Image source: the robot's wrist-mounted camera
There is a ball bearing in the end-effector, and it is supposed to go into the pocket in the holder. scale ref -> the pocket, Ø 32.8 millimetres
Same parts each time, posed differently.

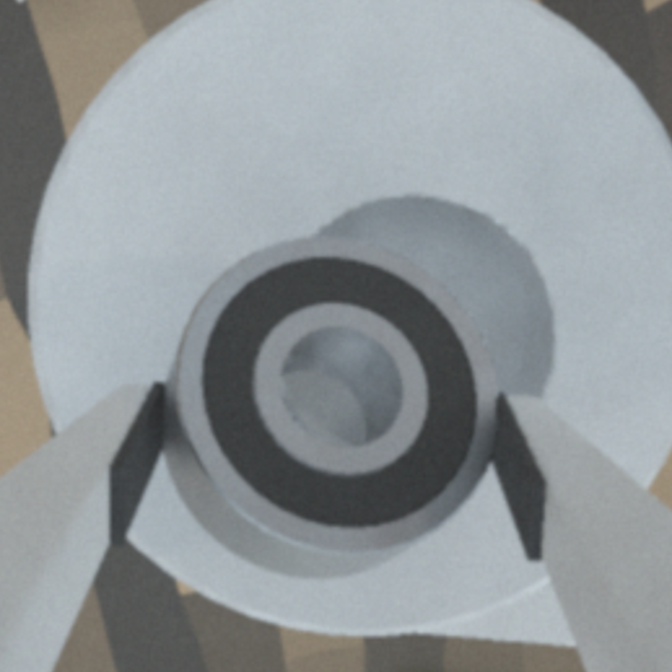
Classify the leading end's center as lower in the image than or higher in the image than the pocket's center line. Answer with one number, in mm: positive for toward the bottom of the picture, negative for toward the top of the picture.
8.1
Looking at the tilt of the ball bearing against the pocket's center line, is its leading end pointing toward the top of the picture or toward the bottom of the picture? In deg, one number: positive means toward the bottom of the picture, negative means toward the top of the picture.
29
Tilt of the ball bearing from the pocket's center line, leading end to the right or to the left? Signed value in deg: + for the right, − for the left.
-12

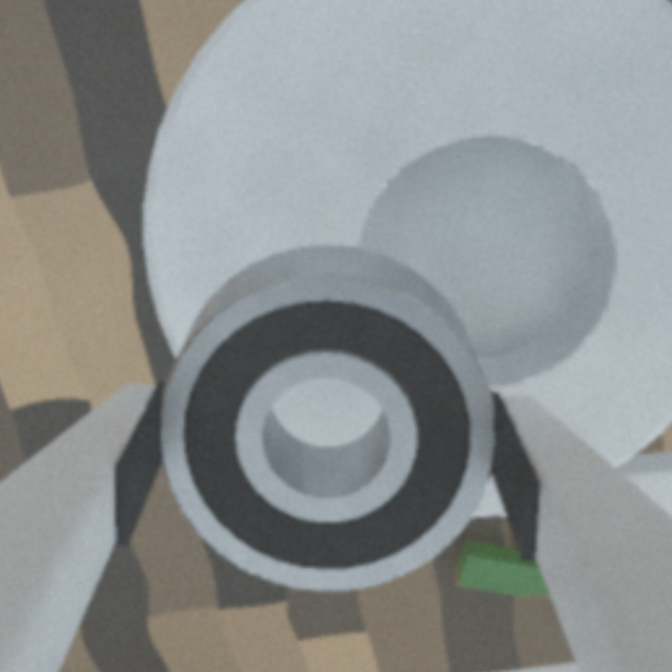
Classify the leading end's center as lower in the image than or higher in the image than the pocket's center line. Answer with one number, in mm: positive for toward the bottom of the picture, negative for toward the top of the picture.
8.6
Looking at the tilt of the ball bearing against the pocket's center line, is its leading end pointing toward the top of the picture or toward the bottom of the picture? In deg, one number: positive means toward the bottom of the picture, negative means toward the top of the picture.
-2
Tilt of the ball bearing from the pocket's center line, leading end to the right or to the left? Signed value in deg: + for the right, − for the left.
0
